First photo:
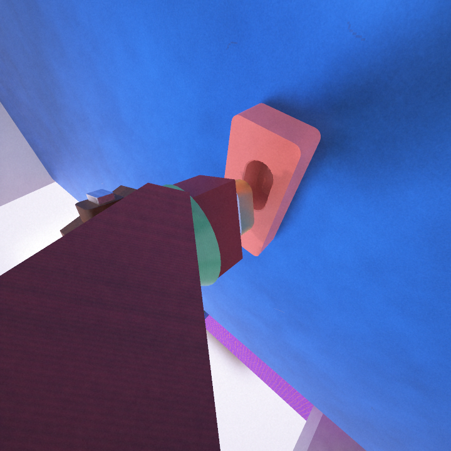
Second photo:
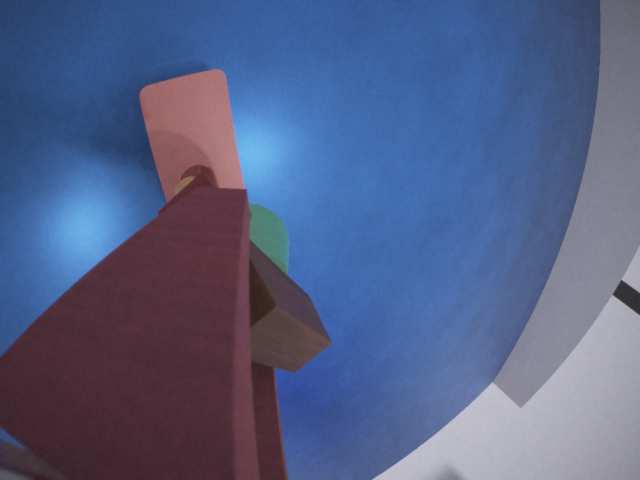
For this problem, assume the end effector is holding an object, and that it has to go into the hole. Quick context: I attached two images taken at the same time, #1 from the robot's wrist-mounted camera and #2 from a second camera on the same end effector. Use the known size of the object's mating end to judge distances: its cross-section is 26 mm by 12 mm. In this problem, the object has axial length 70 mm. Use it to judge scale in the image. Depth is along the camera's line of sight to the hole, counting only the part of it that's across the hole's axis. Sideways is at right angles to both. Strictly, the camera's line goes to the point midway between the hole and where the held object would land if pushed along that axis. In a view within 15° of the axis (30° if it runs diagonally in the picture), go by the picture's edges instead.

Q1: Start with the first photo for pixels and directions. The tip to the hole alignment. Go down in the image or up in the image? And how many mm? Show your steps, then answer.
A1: Tip at (243, 205), hole at (255, 187)
Gap along the axis ≈ 10.0 mm
Pushed straight in, it lands at (255, 194)
Its miss has a component of 5.8 px down in the image
Scale that way ≈ 2.02 px/mm
Offset = 5.8 / 2.02 = 2.9 mm
Final answer: 2.9 mm up
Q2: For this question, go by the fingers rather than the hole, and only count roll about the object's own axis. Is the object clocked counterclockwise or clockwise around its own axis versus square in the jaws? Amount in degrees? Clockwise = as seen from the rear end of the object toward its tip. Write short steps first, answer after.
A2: Across its tip, its midline runs from (241, 180) to (245, 227)
Square in the fingers, that would run from (251, 184) to (237, 222)
So it's rolled about 26° counterclockwise
Final answer: 26° counterclockwise
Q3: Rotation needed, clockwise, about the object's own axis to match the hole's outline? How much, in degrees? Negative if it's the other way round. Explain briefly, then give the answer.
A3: Across its tip, its midline runs from (241, 180) to (245, 227)
Matched to the hole, that would run from (251, 184) to (237, 222)
So it's rolled about 26° counterclockwise
Final answer: 26
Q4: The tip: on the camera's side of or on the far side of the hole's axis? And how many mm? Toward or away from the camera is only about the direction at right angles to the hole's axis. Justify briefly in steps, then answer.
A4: The first photo: tip at (243, 205), hole at (255, 187)
The second photo: tip at (200, 200), hole at (202, 198)
Let g be the gap along the axis, d the offset away from the first photo's camera, and s the offset downward in the first photo
s ≈ 2.9 mm
In the first photo it looks 9.2 mm out along the axis: 0.73 g + 0.68 d - 0.01 s = 9.2
In the second photo it looks 0.3 mm out along the axis: 0.39 g - 0.77 d - 0.5 s = 0.3
Solving: g = 10.0 mm, d = 2.8 mm
Final answer: 2.8 mm to the far side
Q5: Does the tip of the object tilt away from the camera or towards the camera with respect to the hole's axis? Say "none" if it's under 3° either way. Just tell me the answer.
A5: Away
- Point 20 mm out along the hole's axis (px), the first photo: (229, 209)
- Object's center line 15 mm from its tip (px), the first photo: (222, 216)
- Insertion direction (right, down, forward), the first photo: [0.65, -0.56, 0.52]
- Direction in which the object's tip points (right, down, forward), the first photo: [0.67, -0.40, 0.63]
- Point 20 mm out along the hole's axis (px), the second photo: (210, 217)
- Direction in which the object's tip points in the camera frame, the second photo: [-0.55, -0.59, 0.60]
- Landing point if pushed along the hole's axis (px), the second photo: (196, 191)
